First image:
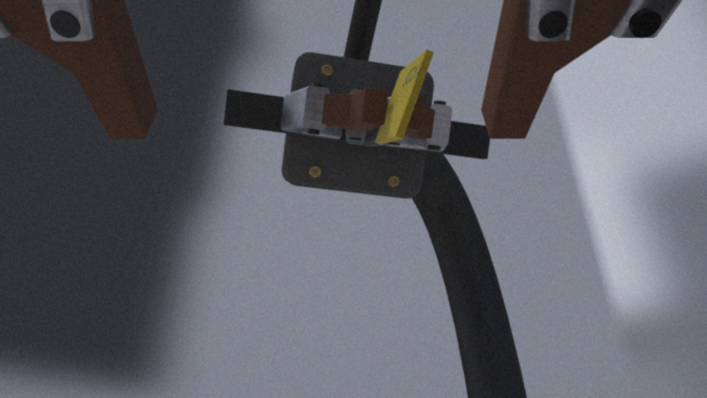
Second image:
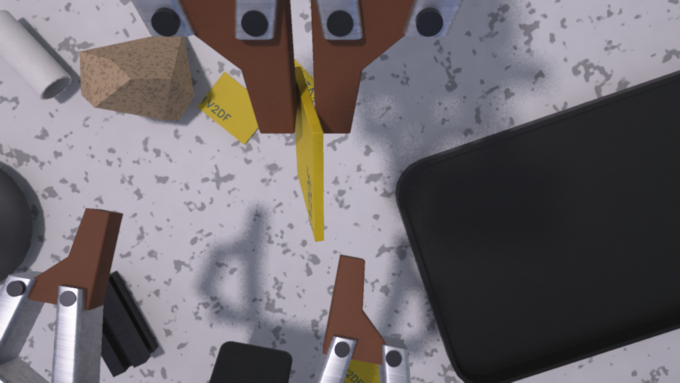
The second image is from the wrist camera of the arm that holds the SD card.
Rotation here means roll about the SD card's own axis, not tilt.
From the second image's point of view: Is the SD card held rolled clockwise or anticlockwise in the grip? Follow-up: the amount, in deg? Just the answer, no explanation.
anticlockwise, 13 degrees

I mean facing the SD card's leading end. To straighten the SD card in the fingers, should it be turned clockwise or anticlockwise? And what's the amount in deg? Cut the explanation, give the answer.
anticlockwise, 13 degrees

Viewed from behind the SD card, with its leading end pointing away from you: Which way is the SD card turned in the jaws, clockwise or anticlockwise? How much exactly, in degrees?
anticlockwise, 13 degrees

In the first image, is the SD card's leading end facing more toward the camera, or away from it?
toward

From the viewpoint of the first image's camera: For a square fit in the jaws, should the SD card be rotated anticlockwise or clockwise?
anticlockwise
